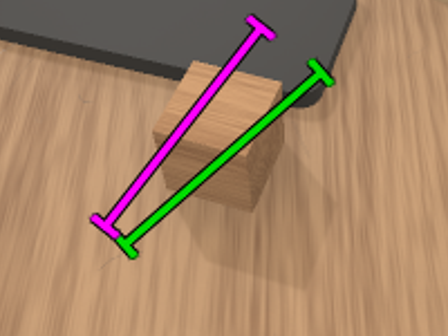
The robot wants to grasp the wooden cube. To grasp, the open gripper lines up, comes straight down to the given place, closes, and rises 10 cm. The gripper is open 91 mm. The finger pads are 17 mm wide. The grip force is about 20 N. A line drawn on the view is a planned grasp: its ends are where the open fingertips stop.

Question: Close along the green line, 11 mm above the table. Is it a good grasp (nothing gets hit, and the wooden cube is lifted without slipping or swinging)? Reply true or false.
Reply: true
